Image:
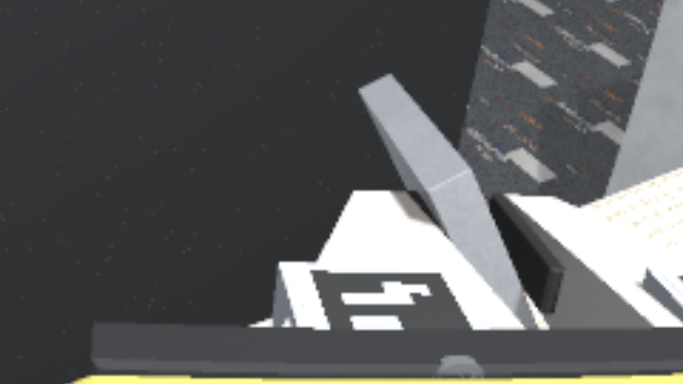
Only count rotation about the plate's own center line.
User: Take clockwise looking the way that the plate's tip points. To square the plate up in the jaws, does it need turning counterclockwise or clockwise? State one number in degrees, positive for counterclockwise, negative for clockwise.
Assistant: -31
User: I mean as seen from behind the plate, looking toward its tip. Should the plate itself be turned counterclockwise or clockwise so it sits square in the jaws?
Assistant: Clockwise
